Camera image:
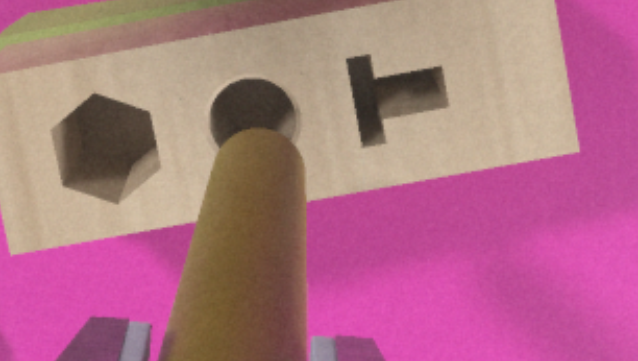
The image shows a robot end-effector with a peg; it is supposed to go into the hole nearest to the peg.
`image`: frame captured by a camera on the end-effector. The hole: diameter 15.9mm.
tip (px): [258, 174]
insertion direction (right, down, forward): [0.00, -0.10, 1.00]
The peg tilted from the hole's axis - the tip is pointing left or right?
right
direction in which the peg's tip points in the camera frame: [0.03, -0.04, 1.00]
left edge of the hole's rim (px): [208, 119]
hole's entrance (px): [252, 122]
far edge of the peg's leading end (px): [256, 220]
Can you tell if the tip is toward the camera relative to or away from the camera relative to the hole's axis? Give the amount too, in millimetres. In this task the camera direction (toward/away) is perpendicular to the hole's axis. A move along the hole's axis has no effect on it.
away, 0.3 mm
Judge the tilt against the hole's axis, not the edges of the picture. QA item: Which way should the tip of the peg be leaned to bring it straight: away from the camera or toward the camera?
The tip should be leaned 4° toward the camera.
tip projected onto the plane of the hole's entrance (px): [260, 123]
